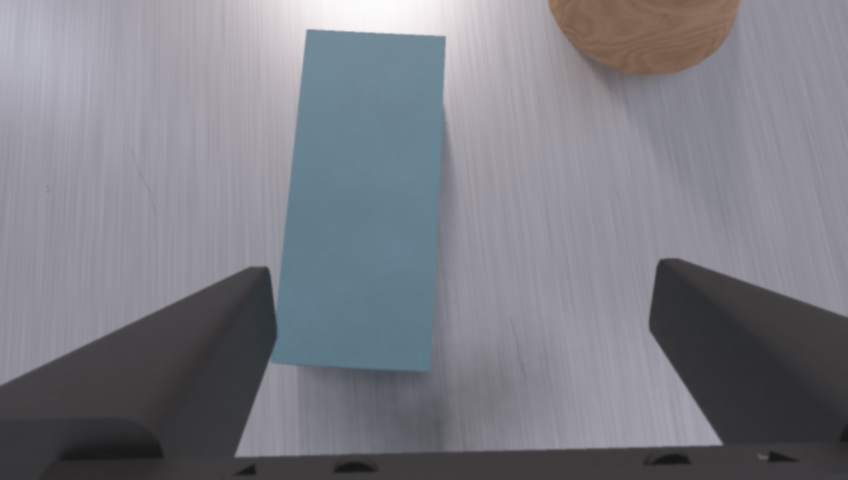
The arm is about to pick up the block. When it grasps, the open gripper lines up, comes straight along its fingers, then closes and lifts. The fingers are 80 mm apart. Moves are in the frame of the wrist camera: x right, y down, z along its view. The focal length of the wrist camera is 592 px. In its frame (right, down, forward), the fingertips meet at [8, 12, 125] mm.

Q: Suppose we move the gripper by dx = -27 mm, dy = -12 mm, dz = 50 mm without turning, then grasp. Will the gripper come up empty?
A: Yes.

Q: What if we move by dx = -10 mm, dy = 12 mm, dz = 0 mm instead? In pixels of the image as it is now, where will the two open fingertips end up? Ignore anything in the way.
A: [225, 357] and [604, 349]

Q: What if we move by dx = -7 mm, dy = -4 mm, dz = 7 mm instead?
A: [250, 282] and [609, 275]

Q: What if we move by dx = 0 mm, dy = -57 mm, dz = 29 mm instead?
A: [303, 70] and [610, 65]

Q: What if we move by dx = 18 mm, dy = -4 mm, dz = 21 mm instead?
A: [370, 275] and [693, 268]

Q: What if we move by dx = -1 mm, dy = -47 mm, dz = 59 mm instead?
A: [317, 130] and [574, 126]

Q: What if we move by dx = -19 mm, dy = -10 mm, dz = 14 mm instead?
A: [209, 252] and [550, 245]
